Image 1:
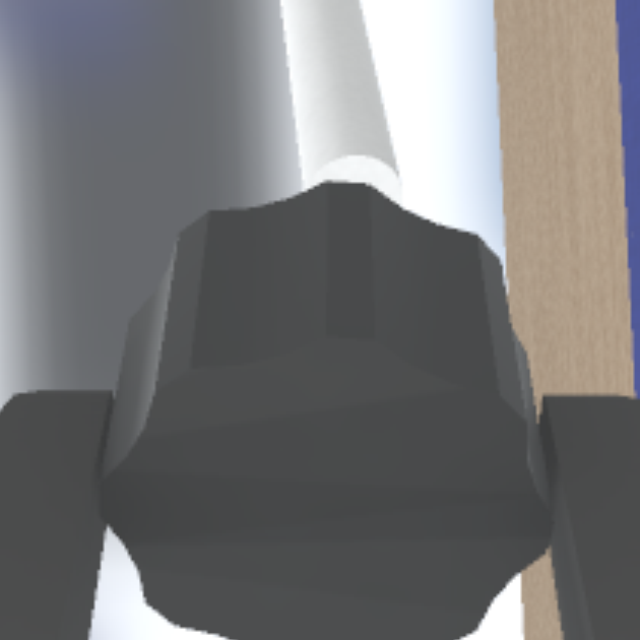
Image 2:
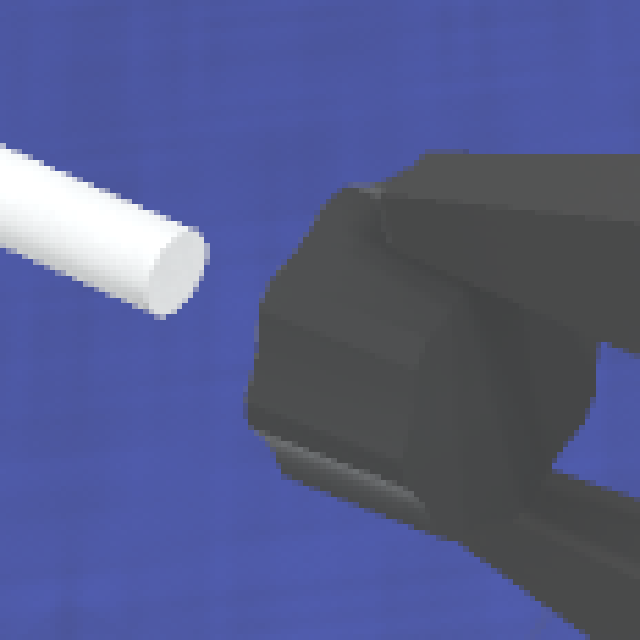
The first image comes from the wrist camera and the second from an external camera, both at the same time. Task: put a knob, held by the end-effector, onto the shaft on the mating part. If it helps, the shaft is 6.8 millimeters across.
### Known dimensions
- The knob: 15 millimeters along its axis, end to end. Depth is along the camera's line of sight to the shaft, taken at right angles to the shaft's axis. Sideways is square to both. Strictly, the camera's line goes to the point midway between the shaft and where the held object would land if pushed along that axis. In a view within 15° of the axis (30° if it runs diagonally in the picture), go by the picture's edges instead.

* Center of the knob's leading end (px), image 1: [326, 348]
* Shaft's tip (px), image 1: [354, 198]
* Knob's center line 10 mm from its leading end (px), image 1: [325, 460]
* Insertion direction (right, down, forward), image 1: [-0.04, -0.60, 0.80]
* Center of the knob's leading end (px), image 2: [350, 322]
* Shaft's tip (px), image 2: [176, 273]
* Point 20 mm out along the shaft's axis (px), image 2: [391, 367]
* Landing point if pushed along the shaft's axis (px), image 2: [170, 243]
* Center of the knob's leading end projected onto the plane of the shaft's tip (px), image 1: [308, 201]

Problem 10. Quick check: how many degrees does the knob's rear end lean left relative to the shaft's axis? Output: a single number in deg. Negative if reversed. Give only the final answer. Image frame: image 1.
5

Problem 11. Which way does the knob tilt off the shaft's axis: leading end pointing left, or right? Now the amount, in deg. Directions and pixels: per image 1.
5 degrees right

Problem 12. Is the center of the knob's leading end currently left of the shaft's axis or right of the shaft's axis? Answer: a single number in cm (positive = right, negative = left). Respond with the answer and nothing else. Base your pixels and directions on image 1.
-0.3

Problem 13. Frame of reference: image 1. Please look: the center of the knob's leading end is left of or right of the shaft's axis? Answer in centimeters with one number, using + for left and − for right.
0.3

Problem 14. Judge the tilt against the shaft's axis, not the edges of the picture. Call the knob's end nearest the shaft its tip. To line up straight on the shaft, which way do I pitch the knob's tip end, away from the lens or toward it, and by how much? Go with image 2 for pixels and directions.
Toward the lens, 4°

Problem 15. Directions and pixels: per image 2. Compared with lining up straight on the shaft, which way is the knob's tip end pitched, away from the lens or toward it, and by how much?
Away from the lens, 4°
